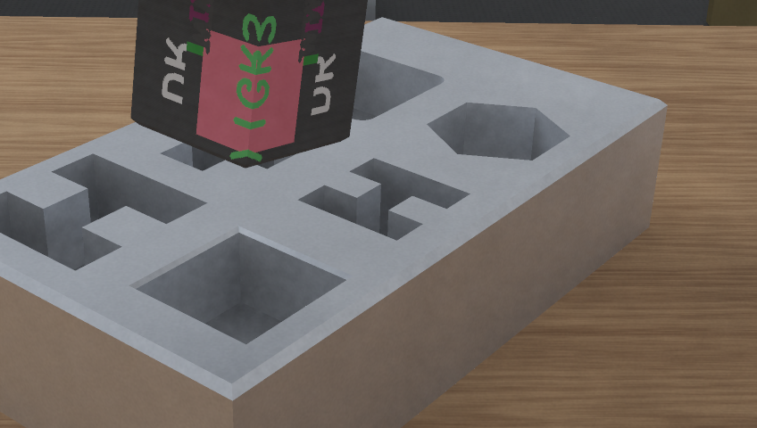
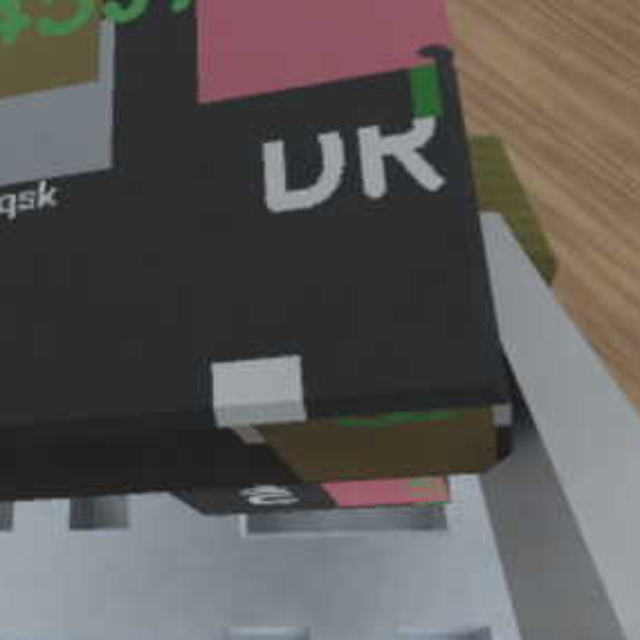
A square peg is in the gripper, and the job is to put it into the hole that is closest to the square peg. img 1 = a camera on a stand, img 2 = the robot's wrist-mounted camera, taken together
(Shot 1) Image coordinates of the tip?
(241, 133)
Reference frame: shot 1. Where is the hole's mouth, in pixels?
(242, 280)
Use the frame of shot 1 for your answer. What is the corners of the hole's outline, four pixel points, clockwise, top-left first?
(135, 285), (238, 228), (346, 276), (246, 340)
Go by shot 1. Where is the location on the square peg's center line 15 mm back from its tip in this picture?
(248, 60)
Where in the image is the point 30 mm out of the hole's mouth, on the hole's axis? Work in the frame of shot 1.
(238, 151)
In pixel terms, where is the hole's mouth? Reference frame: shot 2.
(338, 431)
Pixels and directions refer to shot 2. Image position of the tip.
(317, 392)
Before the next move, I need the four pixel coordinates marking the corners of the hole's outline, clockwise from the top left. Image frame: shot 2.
(239, 344), (424, 336), (448, 528), (246, 532)
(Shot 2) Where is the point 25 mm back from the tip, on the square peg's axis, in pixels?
(278, 332)
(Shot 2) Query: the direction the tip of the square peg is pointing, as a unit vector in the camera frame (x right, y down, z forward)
[0.31, 0.43, 0.85]
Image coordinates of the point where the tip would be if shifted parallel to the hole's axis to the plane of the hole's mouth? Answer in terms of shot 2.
(317, 447)
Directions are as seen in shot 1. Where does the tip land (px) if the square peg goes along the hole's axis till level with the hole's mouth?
(244, 270)
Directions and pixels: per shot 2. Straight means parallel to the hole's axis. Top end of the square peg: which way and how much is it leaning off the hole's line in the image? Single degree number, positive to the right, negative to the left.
-10°
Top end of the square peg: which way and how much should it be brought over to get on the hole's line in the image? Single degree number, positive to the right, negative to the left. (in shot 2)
10°
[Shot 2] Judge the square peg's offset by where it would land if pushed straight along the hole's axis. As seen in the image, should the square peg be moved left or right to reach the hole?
Right
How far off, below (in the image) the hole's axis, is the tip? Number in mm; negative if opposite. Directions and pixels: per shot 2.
2
